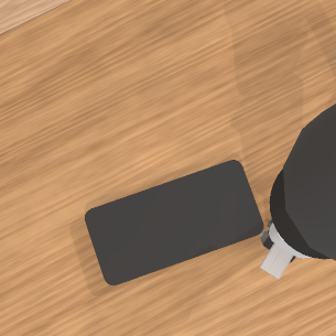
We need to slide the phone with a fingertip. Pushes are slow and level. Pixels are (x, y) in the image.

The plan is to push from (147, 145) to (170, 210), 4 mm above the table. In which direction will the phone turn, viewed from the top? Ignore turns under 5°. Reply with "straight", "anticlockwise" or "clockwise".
straight

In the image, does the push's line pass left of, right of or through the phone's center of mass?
Through it

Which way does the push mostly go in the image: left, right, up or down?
down
